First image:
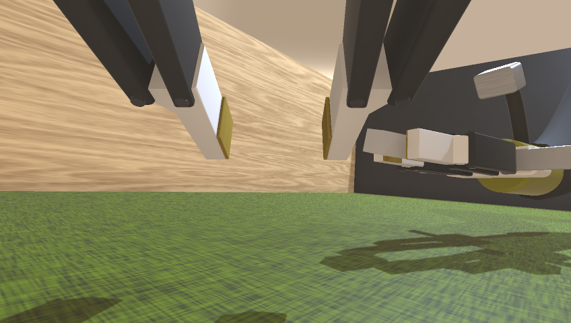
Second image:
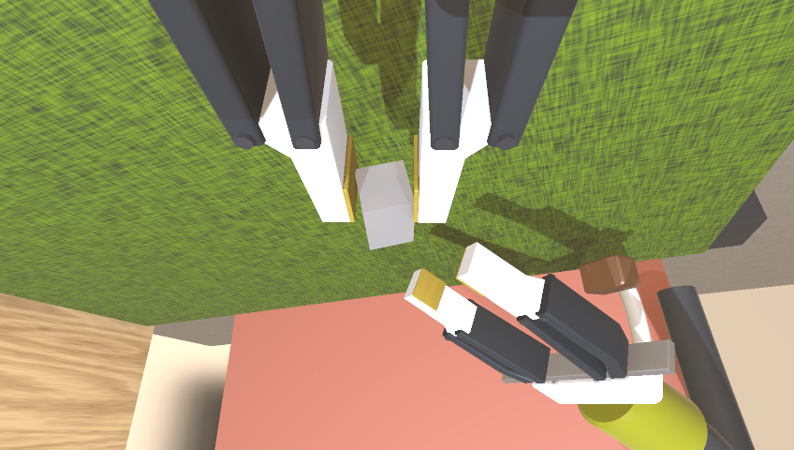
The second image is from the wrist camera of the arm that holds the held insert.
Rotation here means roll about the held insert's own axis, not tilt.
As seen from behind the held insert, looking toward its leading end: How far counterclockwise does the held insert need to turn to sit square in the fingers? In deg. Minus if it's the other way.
-14
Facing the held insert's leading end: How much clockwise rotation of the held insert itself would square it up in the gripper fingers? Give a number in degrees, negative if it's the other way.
-14
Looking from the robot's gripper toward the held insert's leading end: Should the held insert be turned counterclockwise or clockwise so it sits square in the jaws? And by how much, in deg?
14° clockwise
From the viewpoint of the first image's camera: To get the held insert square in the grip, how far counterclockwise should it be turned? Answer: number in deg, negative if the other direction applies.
+14
